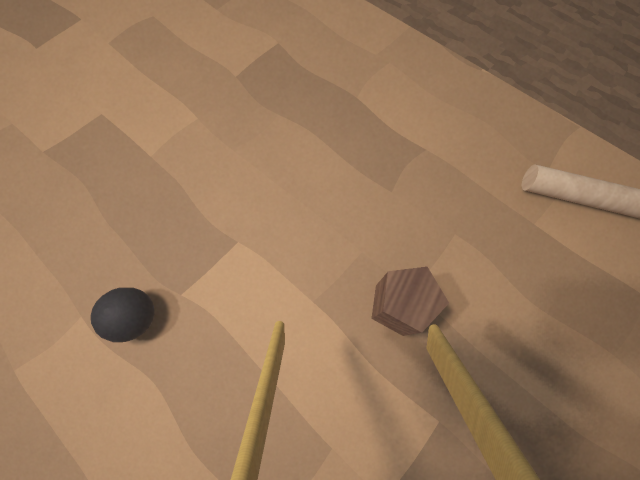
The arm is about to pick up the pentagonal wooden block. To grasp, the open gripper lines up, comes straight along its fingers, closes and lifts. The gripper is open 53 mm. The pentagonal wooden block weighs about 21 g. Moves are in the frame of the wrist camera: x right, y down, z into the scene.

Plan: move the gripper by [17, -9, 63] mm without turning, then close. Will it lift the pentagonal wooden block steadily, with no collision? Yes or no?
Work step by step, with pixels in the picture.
Open fingertips: [326, 284] and [418, 286]
Their height above the table: 31 mm
Way in: a finger hits the pentagonal wooden block at [428, 304].
Answer: No

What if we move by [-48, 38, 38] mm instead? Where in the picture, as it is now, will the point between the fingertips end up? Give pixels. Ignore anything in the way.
[249, 388]

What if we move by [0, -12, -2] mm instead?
[356, 302]

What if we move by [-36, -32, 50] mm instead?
[277, 246]

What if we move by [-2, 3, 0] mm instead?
[349, 343]

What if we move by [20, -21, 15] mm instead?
[399, 275]

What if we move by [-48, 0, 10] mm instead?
[235, 327]

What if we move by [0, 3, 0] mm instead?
[355, 342]
